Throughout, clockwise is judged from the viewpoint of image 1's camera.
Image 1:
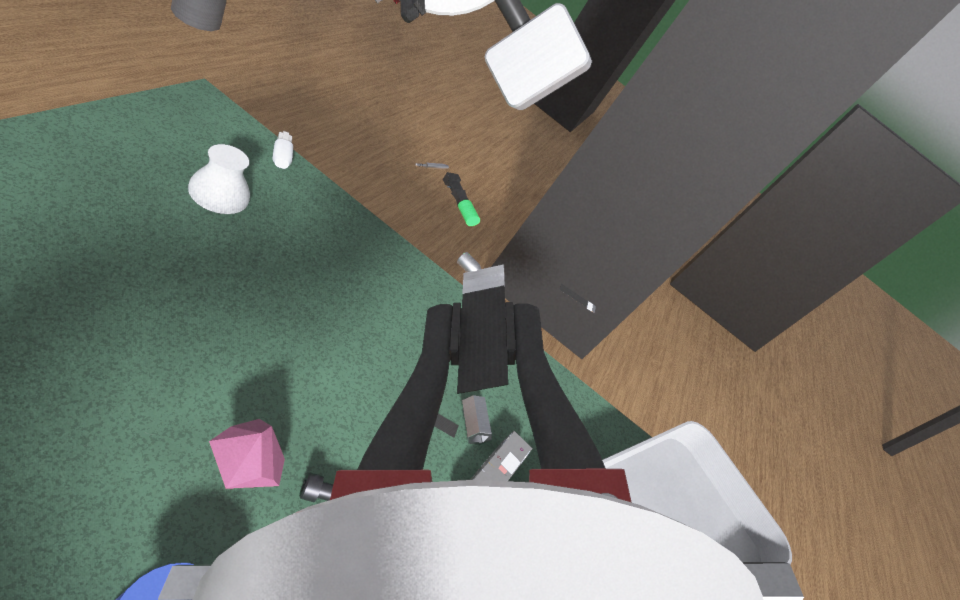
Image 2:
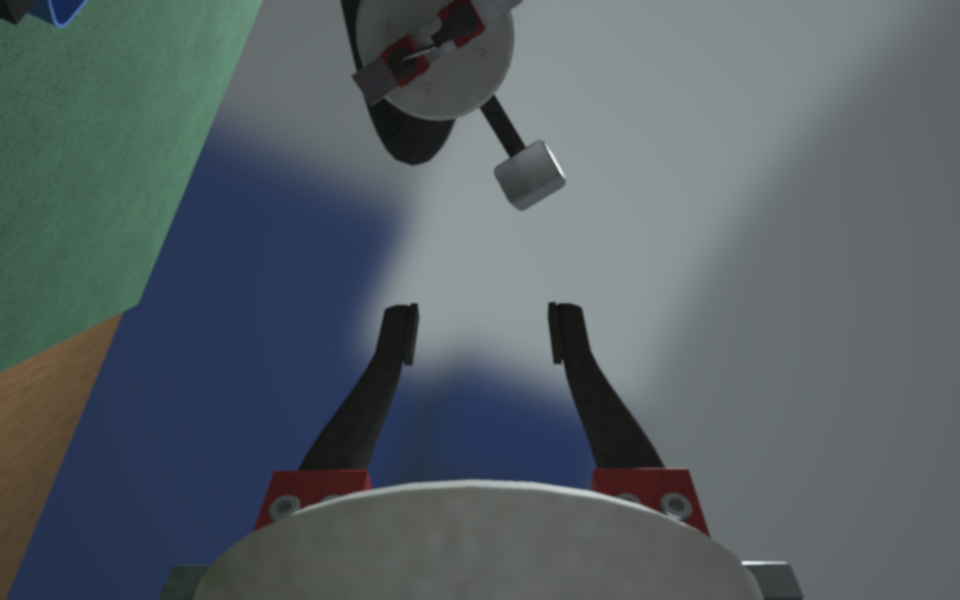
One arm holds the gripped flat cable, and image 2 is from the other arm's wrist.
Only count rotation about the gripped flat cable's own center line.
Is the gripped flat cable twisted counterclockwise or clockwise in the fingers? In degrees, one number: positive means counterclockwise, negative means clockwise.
+14

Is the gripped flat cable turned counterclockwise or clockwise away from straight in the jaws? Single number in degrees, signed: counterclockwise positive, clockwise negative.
+14
